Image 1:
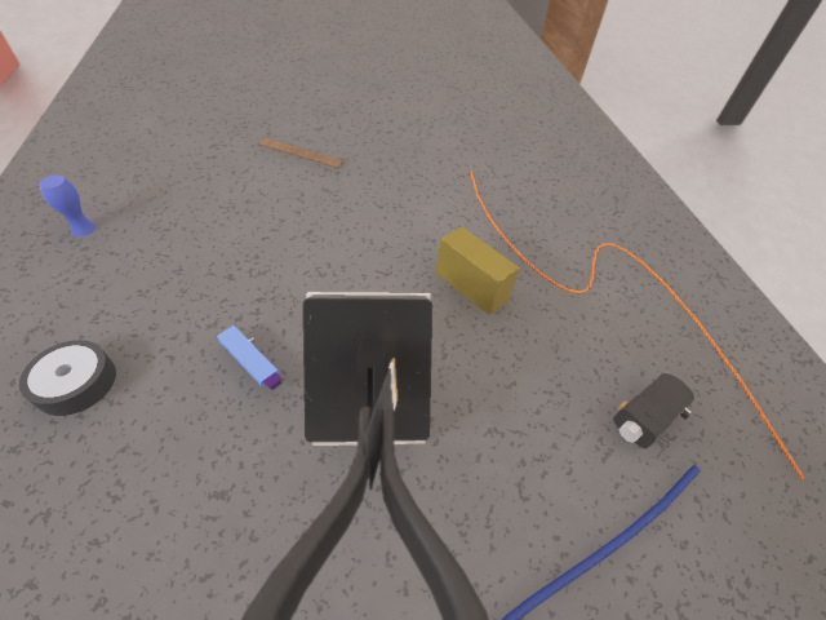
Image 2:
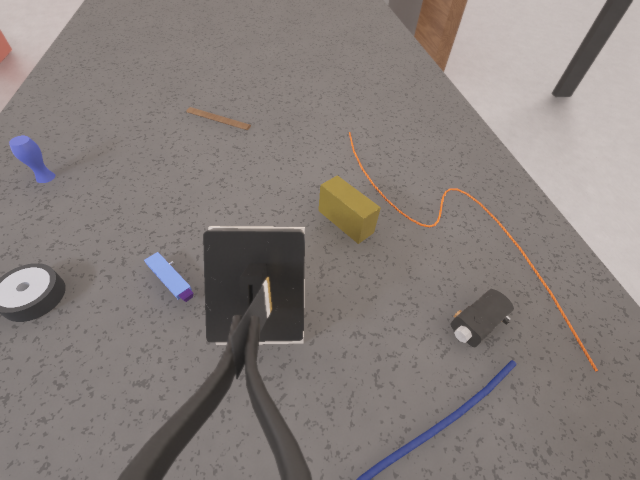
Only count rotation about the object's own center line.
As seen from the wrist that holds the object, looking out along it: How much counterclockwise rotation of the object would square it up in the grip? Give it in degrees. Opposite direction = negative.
-6
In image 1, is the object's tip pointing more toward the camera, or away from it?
Away
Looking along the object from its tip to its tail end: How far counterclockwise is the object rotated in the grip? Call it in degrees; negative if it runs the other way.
-6
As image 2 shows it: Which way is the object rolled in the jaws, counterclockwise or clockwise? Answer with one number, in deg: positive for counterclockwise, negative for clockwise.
6
